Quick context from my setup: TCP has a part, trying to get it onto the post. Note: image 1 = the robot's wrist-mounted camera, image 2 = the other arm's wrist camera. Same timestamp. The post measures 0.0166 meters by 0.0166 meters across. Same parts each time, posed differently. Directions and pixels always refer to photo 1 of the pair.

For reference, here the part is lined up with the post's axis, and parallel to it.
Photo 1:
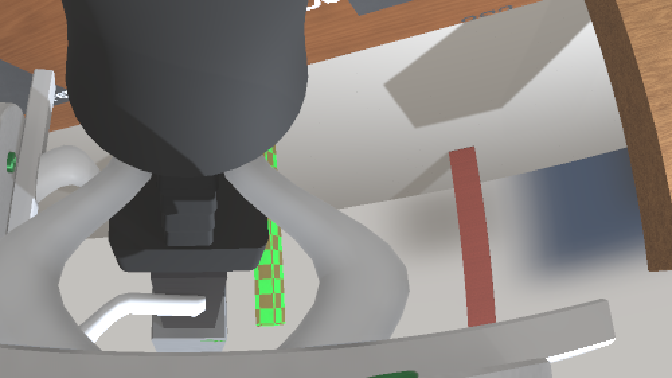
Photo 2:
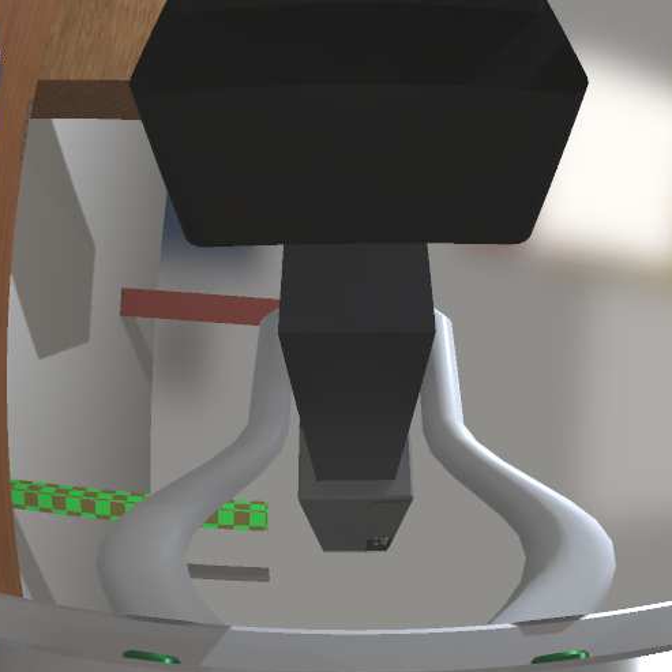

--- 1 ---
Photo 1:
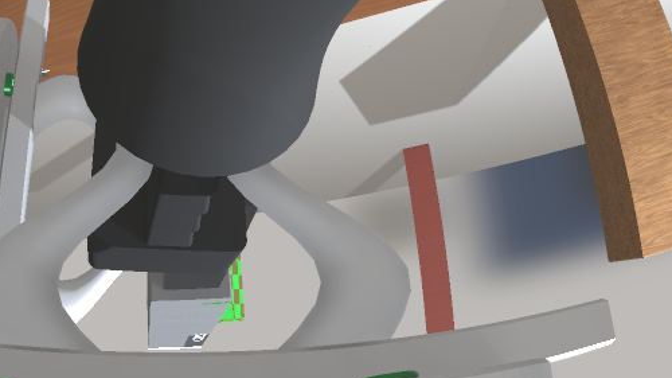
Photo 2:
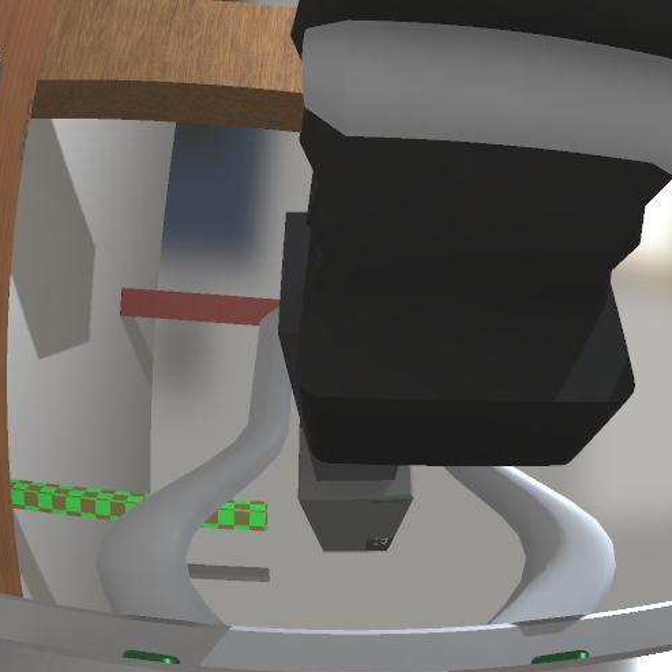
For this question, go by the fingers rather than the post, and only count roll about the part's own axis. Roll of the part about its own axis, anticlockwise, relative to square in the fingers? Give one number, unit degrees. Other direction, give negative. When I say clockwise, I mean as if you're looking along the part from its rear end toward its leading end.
0.0

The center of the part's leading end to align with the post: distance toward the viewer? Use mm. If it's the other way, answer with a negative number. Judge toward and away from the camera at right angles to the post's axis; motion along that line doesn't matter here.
-10.7

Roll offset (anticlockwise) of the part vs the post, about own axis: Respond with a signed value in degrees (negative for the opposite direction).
-2.8
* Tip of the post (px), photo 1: [213, 168]
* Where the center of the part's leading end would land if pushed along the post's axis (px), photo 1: [159, 210]
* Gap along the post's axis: 1.1 mm

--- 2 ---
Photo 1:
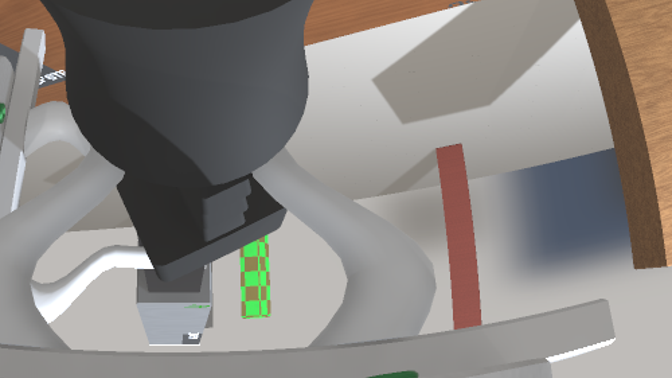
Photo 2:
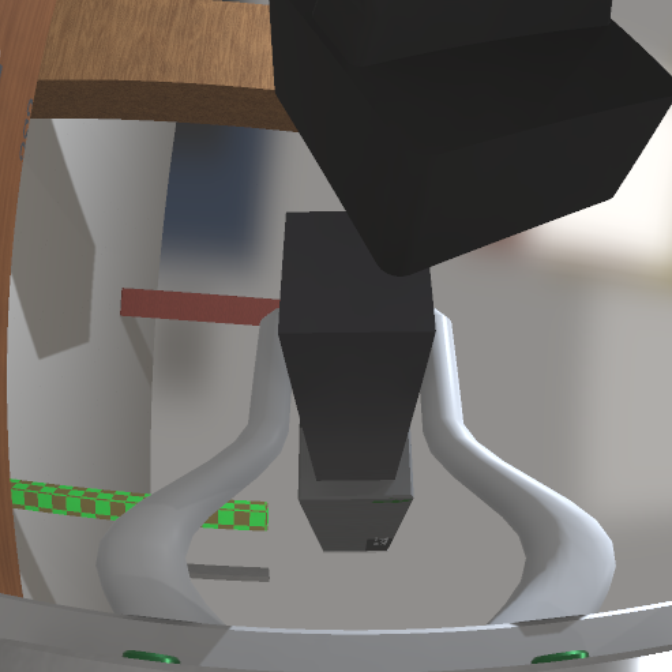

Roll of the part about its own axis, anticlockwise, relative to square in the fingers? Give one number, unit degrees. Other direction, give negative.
25.0

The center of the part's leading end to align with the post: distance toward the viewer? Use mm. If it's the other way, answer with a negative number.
-8.2

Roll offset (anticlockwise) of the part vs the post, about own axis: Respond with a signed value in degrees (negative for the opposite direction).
25.0
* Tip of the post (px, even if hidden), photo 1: [174, 191]
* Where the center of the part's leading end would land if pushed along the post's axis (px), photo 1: [192, 226]
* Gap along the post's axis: 16.4 mm

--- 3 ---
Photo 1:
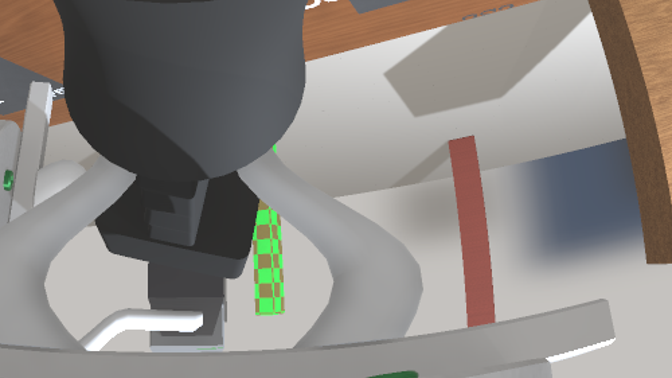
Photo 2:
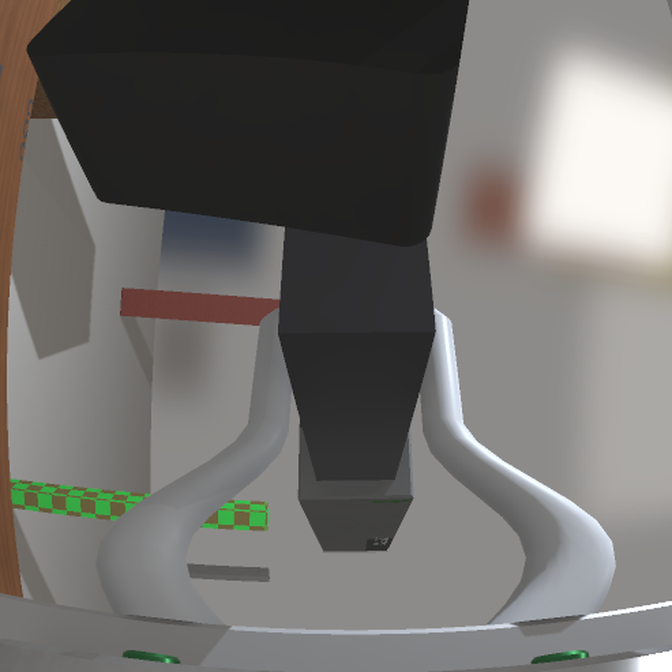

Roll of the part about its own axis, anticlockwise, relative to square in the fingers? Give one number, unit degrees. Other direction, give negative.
-13.0

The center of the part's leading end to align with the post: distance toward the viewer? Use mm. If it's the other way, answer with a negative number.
5.2

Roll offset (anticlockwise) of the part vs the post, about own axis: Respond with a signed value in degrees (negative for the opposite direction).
-13.0
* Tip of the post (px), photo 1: [185, 261]
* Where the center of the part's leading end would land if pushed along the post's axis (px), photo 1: [187, 239]
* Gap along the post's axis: 22.5 mm

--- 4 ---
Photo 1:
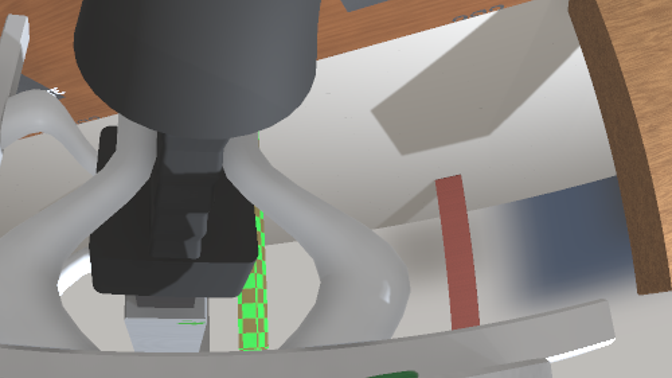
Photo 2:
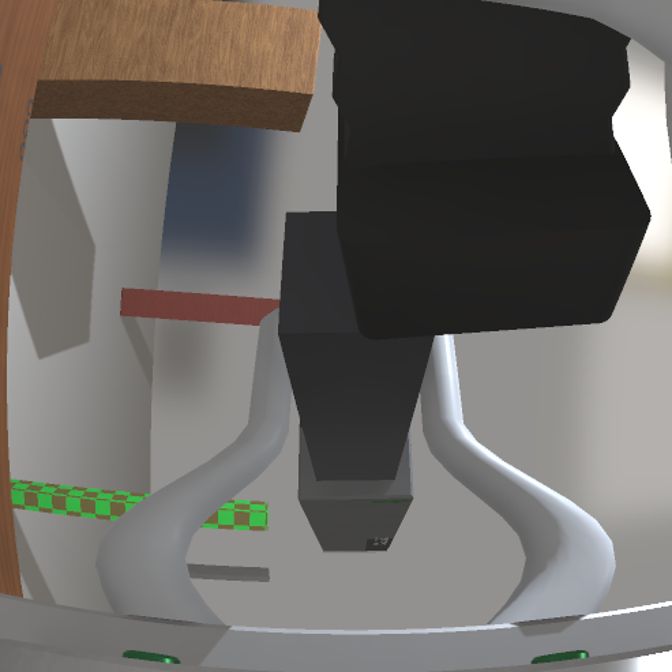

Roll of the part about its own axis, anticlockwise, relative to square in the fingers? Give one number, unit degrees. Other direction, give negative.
0.5

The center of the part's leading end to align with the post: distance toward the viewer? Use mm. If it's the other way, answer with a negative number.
-12.6

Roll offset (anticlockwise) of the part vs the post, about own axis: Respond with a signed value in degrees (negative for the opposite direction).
0.2
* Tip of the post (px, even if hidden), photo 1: [163, 182]
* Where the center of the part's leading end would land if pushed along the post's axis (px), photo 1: [168, 242]
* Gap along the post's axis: 4.8 mm
